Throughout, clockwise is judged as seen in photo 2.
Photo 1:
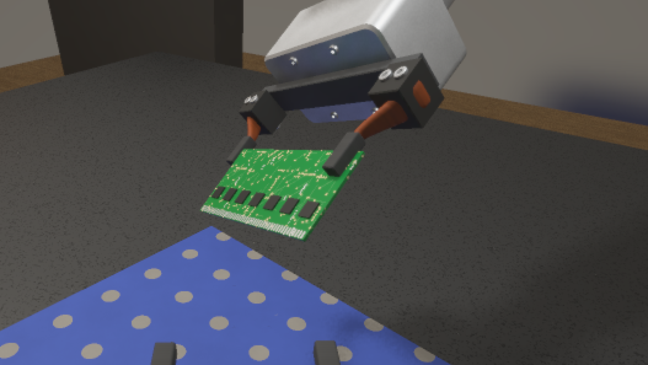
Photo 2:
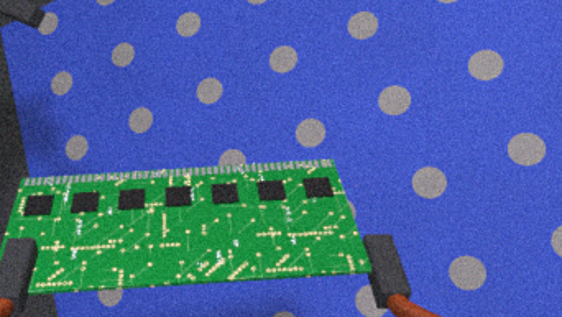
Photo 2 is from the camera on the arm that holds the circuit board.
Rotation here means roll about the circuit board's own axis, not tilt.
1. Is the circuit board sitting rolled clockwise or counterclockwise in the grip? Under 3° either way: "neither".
neither
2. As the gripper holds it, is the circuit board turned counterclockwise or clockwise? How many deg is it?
Counterclockwise, 2°
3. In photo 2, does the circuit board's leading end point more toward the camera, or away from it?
Away
